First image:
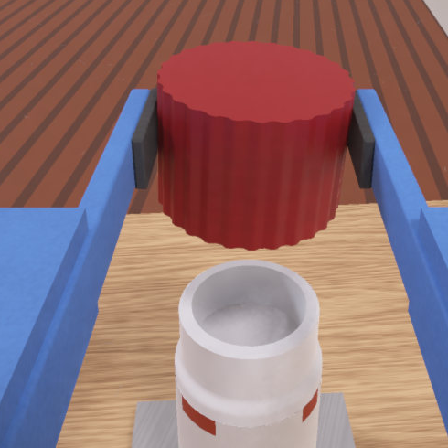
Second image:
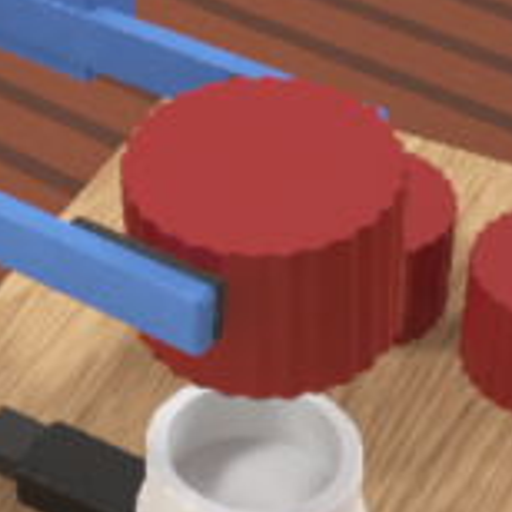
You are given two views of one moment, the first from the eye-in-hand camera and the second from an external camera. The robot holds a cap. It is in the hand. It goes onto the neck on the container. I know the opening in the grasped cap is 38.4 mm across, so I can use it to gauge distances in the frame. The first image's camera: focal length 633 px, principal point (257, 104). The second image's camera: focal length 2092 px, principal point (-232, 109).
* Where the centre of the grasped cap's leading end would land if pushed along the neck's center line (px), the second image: (259, 446)
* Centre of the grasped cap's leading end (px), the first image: (248, 192)
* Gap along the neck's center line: 33 mm
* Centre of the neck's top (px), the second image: (253, 445)
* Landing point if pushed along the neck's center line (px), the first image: (247, 300)
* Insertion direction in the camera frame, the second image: [0.11, 0.79, 0.60]

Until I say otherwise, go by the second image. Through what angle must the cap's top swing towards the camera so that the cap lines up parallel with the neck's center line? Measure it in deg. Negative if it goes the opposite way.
-1
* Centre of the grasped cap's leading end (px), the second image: (265, 304)
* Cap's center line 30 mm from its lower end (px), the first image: (256, 78)
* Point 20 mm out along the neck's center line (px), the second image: (256, 362)

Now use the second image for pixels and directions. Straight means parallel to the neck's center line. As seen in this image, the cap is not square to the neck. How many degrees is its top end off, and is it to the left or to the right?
3 degrees, to the left
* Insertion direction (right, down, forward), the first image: [-0.02, 0.91, 0.41]
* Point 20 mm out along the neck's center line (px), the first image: (250, 239)
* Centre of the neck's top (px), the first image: (249, 302)
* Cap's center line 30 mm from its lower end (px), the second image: (260, 163)
